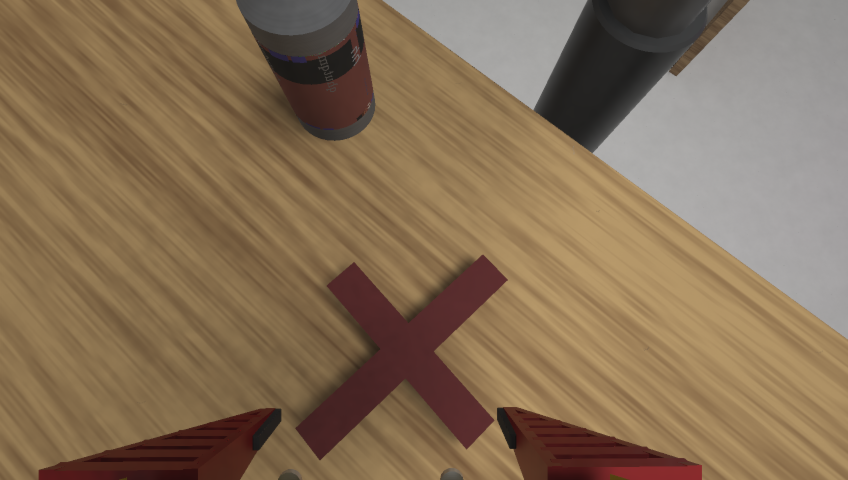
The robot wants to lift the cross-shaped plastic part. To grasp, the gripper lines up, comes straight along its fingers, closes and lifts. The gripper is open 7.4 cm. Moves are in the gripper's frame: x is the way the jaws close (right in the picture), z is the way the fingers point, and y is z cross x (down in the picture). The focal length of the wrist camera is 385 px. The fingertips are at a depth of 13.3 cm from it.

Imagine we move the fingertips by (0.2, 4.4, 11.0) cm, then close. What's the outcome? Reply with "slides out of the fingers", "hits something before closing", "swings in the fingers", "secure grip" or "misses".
hits something before closing

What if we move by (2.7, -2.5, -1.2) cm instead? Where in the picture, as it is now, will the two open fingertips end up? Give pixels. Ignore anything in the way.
(355, 351) and (589, 350)

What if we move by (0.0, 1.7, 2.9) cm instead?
(306, 424) and (482, 423)

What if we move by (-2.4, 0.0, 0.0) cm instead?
(210, 414) and (426, 413)

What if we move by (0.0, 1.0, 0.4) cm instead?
(286, 438) and (494, 436)

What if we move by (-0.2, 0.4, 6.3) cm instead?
(322, 366) and (467, 366)
